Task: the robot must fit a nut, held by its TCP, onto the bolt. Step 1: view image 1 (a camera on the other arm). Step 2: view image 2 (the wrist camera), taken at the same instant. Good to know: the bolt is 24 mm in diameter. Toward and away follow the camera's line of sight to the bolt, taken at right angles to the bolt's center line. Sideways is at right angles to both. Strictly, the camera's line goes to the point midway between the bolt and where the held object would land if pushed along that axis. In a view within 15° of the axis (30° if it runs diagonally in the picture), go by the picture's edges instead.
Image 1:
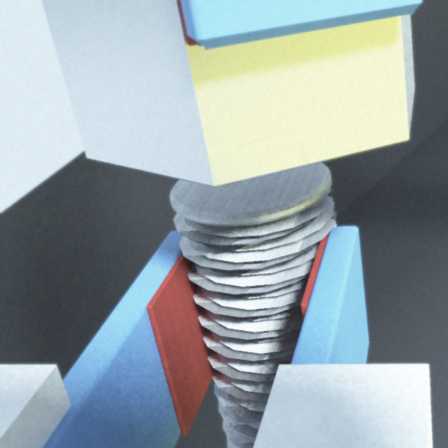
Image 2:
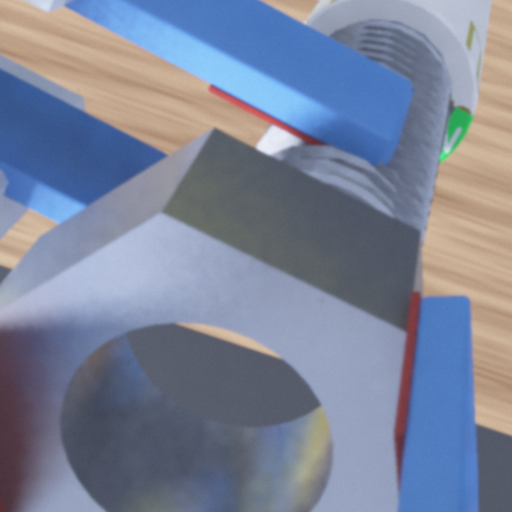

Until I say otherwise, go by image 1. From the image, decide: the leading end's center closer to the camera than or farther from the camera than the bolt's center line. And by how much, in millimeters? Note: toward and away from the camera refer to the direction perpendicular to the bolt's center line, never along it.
Closer, 5.1 mm

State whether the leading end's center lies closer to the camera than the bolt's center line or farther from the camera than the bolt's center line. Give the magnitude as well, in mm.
Closer, 5.1 mm
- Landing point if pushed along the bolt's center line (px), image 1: (275, 189)
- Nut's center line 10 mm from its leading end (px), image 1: (252, 44)
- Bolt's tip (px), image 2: (309, 271)
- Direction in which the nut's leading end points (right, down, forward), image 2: [0.08, -0.46, 0.88]
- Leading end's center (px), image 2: (240, 329)

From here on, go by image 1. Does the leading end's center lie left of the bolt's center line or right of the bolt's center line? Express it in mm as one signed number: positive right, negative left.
3.2

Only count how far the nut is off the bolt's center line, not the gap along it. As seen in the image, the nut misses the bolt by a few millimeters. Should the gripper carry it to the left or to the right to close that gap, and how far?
To the left, 3.2 mm

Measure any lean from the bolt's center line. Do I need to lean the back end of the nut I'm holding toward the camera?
Yes.

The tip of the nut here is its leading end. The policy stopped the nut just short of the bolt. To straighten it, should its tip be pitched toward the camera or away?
Its tip should be pitched away from the camera.
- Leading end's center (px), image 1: (265, 122)
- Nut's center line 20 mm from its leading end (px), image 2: (197, 440)

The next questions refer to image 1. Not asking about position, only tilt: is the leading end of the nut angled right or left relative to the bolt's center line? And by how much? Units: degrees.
0°
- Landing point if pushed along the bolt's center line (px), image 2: (259, 286)
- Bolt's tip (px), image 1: (250, 178)

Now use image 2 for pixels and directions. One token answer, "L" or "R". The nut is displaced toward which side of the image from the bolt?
L

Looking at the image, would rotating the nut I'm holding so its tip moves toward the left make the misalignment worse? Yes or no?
Yes

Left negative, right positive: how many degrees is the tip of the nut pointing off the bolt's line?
-2°
